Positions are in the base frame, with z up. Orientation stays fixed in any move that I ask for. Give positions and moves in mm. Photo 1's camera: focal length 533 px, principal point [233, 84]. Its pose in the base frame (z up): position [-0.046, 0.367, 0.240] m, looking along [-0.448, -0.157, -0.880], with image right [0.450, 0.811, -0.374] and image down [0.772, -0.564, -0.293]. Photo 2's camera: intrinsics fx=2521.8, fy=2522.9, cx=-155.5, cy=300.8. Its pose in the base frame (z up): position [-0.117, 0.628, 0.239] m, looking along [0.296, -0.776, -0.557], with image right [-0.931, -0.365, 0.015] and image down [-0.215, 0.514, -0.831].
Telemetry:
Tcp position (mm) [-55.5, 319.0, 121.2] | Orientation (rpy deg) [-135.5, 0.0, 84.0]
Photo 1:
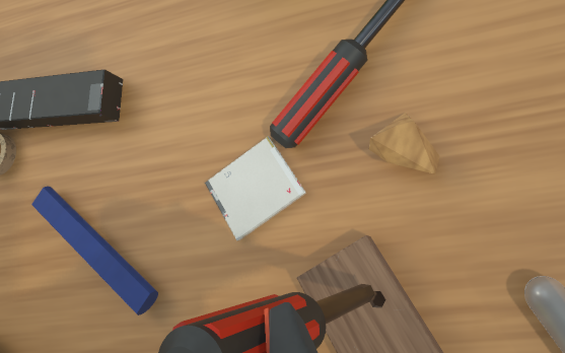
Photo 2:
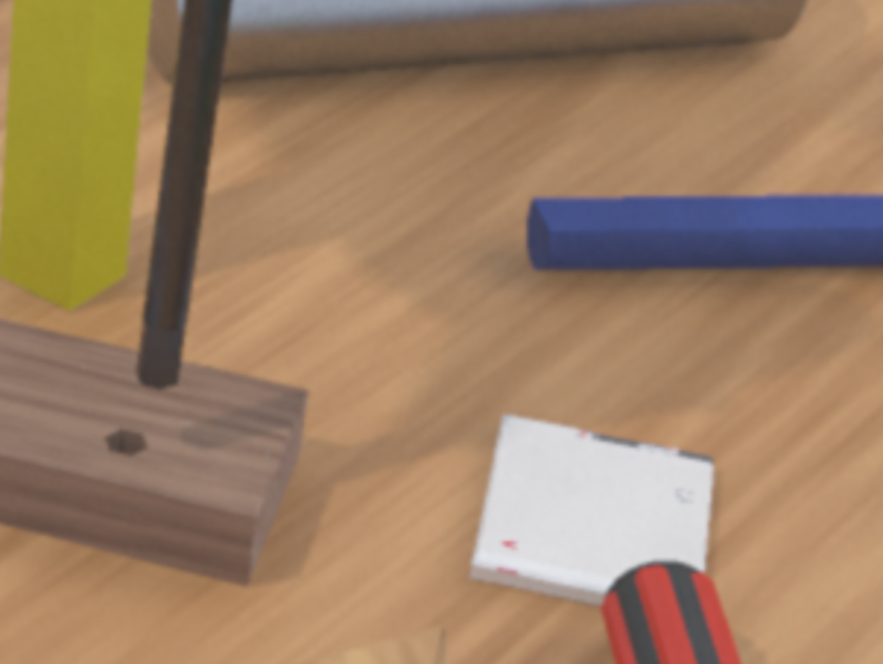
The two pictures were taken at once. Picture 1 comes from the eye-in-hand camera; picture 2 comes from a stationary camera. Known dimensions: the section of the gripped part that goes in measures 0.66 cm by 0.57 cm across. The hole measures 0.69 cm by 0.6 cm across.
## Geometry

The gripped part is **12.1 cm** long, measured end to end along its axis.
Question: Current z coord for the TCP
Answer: 121.2 mm
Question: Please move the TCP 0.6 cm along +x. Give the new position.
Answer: [-49.5, 319.0, 121.2]
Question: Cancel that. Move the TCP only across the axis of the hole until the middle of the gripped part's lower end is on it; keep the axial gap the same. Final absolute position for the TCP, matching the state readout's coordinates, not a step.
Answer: [-51.9, 319.2, 121.2]
